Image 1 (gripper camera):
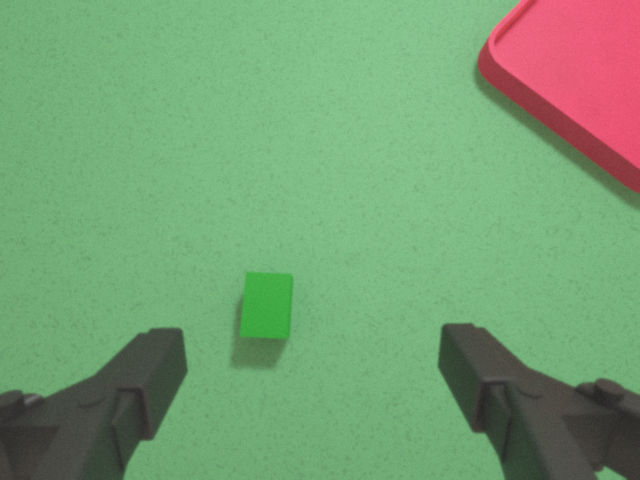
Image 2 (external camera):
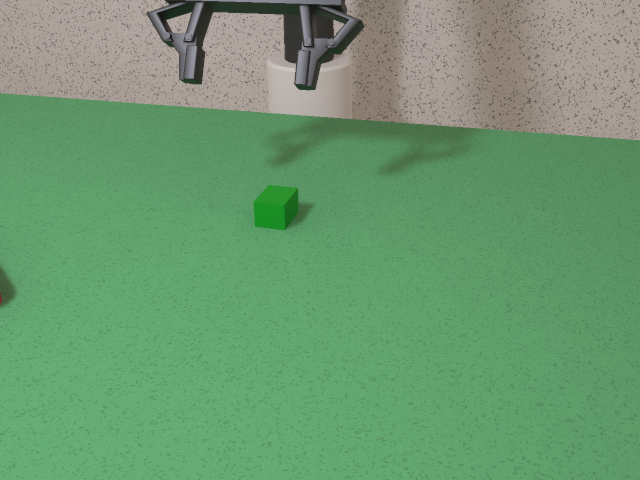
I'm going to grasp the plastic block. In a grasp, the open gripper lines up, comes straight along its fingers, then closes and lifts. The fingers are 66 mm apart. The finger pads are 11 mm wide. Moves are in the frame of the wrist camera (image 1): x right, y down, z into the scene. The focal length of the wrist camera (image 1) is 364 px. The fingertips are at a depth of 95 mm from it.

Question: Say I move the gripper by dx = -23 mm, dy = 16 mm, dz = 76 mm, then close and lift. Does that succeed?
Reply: Yes

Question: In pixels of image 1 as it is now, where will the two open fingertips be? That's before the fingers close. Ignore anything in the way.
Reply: (195, 335) and (336, 333)

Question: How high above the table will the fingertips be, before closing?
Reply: 10 mm
